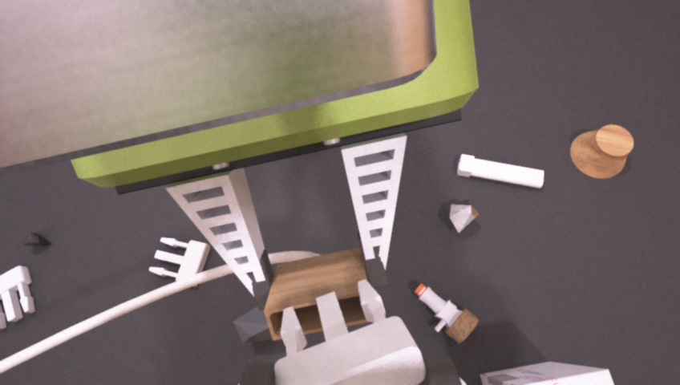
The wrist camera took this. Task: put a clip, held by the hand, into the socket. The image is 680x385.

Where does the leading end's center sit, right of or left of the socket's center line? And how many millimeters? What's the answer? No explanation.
2.8 mm right

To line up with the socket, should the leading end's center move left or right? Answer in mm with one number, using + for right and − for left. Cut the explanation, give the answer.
-2.8

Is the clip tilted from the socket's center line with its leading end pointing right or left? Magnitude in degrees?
9 degrees left

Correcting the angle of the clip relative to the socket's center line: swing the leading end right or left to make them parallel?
Right

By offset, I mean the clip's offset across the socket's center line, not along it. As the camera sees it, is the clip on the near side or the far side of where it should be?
the near side

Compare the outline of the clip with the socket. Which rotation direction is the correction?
Clockwise

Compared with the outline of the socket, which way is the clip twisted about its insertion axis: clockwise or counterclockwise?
It's twisted counterclockwise.

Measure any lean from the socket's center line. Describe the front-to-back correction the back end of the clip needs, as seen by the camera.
Leaning away from the camera

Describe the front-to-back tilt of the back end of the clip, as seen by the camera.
Leaning toward the camera
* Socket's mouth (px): [319, 316]
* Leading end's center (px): [328, 304]
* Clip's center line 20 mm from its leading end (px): [338, 339]
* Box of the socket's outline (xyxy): [268, 294, 370, 336]
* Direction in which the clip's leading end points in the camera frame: [-0.17, -0.24, 0.96]
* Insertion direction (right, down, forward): [-0.01, -0.29, 0.96]
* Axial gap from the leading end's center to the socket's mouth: 2.6 mm
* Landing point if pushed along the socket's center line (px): [328, 299]
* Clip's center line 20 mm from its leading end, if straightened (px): [327, 343]
